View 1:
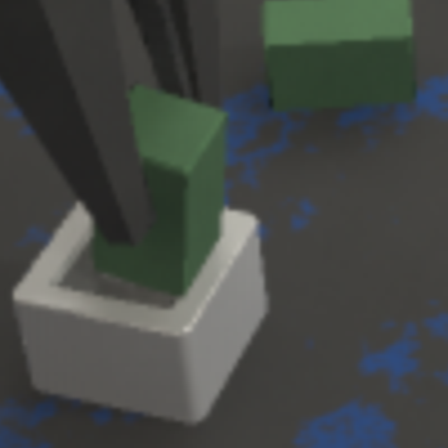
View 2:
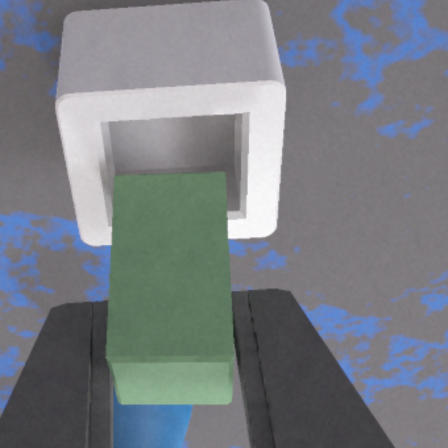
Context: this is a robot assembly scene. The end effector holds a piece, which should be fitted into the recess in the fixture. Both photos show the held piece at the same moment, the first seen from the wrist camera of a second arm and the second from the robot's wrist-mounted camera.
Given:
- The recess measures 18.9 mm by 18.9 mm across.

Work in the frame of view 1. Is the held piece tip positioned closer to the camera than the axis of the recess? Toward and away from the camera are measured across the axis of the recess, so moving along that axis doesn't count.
Yes

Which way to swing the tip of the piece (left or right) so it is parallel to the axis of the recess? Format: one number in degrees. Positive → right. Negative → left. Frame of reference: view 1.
7

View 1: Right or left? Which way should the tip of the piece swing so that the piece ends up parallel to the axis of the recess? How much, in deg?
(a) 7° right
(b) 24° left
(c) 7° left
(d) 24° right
a

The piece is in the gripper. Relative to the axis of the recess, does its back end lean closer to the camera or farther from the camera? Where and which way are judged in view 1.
Closer

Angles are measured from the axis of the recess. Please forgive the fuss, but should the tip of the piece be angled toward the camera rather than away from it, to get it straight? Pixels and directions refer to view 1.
Yes

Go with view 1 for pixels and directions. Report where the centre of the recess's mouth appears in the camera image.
(136, 255)

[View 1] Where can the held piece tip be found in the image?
(158, 255)

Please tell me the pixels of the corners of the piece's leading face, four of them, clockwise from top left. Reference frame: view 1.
(135, 213), (216, 239), (181, 298), (98, 270)

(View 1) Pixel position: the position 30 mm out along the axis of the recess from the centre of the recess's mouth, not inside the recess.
(110, 102)

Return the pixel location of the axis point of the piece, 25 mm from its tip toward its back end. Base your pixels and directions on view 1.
(160, 138)

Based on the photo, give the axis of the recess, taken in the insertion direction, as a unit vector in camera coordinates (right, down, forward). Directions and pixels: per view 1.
[0.00, 0.75, 0.66]

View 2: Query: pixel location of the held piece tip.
(171, 201)

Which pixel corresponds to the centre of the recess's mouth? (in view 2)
(174, 173)

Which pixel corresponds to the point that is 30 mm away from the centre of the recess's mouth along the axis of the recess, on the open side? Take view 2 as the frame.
(183, 355)

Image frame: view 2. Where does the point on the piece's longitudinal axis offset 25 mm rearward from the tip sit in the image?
(172, 365)

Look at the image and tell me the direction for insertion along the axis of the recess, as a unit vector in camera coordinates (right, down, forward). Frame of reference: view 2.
[0.00, -0.73, 0.69]

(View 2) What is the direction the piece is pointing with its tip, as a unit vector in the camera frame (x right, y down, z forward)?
[0.03, -0.83, 0.55]

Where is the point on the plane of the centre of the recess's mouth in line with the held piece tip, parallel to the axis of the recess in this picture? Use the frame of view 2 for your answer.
(171, 194)

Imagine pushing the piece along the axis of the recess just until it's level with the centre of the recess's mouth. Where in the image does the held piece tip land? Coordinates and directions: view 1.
(159, 262)

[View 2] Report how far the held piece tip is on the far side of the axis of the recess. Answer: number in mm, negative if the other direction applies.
4

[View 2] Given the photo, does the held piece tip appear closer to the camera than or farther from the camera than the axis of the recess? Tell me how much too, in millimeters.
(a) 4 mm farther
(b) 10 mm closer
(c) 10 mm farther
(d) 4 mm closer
a

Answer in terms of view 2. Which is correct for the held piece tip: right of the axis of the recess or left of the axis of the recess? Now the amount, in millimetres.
Left, 1 mm
